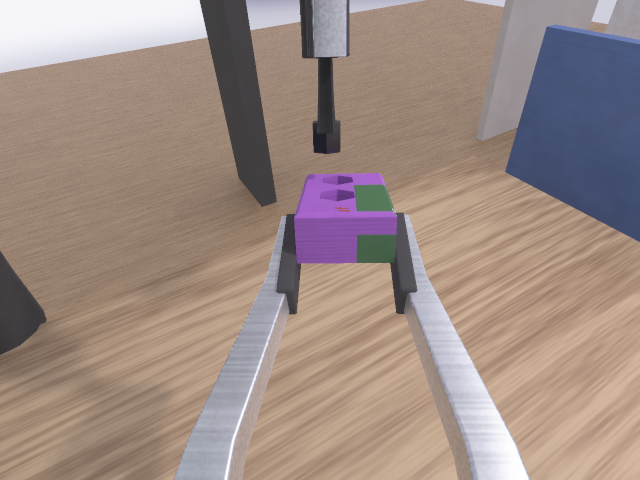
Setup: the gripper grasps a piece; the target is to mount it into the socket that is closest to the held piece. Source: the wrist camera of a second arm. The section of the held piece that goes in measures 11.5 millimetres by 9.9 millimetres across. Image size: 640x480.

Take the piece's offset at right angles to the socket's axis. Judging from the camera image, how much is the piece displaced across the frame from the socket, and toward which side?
4 mm toward the left
